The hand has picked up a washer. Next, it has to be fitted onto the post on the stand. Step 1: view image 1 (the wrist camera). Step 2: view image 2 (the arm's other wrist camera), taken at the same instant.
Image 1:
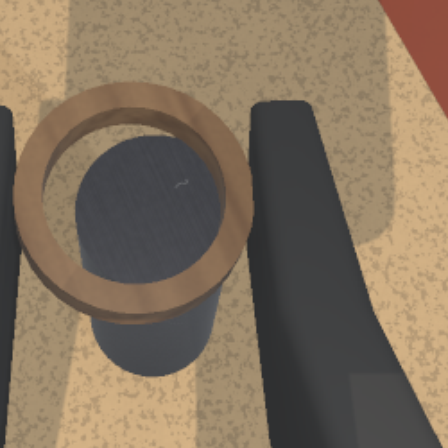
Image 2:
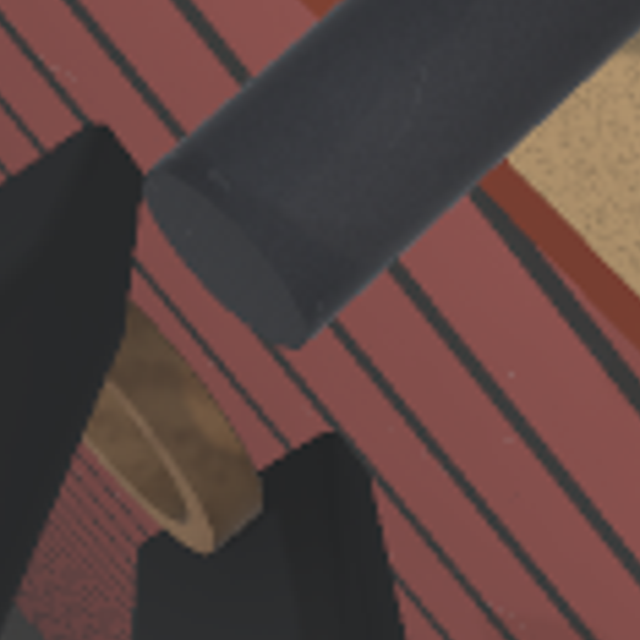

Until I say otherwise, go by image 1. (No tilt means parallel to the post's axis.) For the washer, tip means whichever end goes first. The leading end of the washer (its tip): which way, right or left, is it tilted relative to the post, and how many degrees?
Left, 4°
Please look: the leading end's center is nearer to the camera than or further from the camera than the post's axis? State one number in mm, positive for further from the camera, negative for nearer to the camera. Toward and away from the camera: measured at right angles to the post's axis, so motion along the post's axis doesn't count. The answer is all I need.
-3.2
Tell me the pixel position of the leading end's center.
[131, 207]
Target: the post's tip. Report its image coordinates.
[155, 210]
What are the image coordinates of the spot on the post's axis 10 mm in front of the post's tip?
[156, 184]
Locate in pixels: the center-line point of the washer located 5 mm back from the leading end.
[134, 193]
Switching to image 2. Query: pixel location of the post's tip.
[222, 261]
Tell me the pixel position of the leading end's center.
[156, 384]
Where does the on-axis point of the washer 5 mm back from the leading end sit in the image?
[108, 423]
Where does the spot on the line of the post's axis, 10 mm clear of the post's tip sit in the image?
[134, 340]
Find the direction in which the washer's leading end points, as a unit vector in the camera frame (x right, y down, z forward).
[0.76, -0.60, 0.27]
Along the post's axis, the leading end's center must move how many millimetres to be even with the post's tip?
11.5 mm
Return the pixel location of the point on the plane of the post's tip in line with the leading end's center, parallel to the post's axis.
[258, 290]
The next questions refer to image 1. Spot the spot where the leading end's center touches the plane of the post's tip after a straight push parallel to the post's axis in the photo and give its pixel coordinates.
[132, 236]
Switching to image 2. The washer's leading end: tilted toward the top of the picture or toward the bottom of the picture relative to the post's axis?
down
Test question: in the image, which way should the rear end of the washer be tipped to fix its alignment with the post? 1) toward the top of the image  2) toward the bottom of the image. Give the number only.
2
